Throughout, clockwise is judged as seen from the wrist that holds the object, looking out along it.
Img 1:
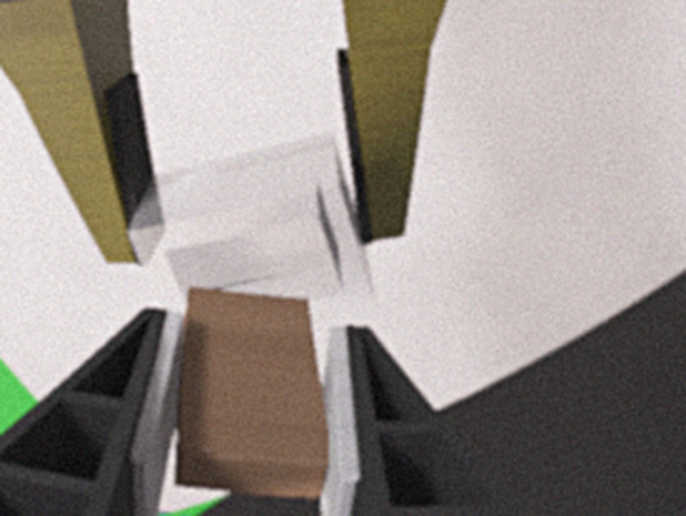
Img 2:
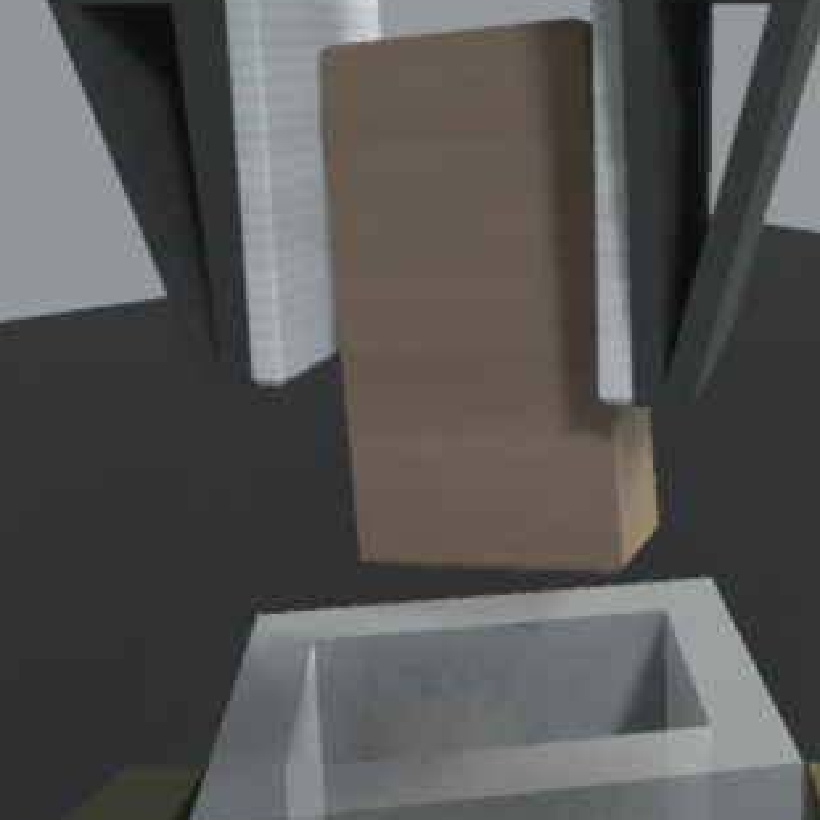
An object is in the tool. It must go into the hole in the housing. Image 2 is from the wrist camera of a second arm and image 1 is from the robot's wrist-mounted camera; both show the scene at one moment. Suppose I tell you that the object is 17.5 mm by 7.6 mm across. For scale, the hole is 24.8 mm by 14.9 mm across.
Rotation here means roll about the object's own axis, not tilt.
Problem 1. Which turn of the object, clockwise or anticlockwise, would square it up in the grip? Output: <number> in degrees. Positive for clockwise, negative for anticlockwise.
-5
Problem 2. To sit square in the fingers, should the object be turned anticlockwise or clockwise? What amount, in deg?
5° anticlockwise
